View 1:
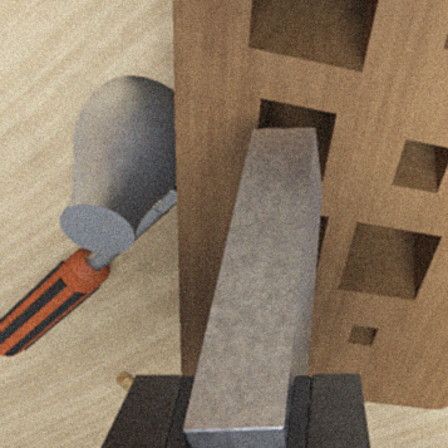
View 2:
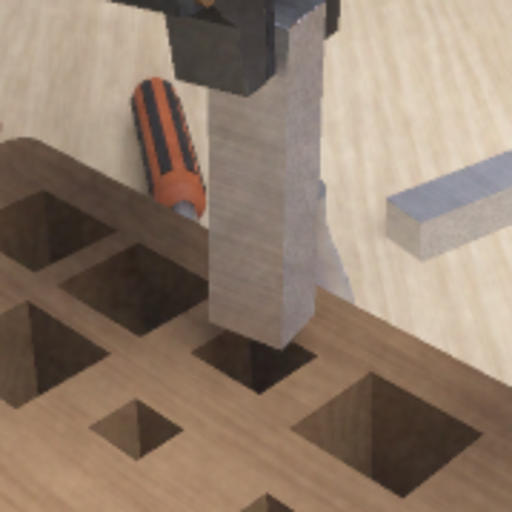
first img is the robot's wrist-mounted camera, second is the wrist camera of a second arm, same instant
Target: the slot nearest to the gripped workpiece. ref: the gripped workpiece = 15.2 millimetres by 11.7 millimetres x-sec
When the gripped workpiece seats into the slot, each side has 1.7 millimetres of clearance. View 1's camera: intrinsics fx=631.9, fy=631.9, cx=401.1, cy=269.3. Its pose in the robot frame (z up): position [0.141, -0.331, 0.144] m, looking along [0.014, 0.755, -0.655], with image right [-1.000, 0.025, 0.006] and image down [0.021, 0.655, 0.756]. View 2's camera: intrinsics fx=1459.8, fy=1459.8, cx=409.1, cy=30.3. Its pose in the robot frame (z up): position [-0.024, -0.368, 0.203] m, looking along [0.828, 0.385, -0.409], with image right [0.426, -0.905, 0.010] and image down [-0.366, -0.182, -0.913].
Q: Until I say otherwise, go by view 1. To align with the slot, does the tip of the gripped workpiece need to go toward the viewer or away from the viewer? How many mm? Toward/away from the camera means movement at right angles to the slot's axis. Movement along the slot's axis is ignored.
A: 2.4 mm away

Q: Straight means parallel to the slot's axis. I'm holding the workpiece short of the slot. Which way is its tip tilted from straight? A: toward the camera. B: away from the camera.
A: B

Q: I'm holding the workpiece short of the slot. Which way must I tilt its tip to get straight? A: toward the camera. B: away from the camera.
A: A

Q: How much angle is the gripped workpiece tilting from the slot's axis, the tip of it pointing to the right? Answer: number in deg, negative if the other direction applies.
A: -0.8

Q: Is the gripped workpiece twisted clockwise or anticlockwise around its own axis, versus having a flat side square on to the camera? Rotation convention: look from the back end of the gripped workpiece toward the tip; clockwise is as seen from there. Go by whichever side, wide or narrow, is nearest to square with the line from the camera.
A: Anticlockwise

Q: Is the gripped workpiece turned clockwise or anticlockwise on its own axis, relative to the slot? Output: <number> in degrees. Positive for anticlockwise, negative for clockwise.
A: 14.0

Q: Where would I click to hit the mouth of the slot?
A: (293, 142)

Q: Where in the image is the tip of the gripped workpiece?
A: (289, 161)

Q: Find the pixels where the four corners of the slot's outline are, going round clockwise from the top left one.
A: (260, 97), (337, 113), (323, 182), (253, 169)

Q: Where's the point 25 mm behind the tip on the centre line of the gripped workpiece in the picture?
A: (276, 247)

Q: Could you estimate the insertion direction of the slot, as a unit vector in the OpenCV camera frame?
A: [-0.01, -0.76, 0.66]

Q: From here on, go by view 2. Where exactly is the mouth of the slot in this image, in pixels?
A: (253, 354)

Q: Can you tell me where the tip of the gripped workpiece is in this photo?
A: (262, 318)

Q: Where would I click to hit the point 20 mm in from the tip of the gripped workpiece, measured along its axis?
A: (263, 228)

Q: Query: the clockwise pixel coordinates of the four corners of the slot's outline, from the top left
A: (189, 352), (248, 316), (318, 355), (259, 395)

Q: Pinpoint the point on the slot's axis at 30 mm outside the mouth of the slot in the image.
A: (248, 214)

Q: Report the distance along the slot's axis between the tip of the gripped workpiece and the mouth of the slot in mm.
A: 8.9 mm

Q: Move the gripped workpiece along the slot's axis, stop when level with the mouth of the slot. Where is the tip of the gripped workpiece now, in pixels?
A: (263, 358)

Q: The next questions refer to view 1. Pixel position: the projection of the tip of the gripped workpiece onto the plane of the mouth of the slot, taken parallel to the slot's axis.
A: (293, 133)

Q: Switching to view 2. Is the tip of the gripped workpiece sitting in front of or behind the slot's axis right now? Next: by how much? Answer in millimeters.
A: 1.6 mm in front

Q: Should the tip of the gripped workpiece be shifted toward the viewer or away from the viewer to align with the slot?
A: Away
